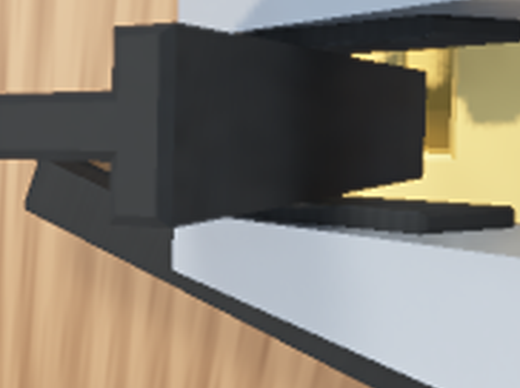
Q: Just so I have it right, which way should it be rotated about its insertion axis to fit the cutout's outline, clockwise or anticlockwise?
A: Clockwise

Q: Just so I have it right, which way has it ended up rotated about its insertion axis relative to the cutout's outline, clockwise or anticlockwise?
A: Anticlockwise

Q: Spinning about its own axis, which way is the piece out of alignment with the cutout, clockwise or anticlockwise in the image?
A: It's out anticlockwise.

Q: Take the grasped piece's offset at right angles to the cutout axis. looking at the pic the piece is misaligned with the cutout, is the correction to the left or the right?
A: to the right

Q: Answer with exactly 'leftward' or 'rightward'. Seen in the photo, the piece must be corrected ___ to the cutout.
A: rightward

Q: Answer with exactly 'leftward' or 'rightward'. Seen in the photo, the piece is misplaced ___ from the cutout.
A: leftward

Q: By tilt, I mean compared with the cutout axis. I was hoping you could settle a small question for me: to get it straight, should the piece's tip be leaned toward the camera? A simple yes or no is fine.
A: Yes

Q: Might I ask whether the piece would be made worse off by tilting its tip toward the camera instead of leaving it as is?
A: No

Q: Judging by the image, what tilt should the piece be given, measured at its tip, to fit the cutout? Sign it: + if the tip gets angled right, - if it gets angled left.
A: -11°

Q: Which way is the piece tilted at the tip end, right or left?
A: Right

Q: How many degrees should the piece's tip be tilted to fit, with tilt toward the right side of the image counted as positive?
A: -11°
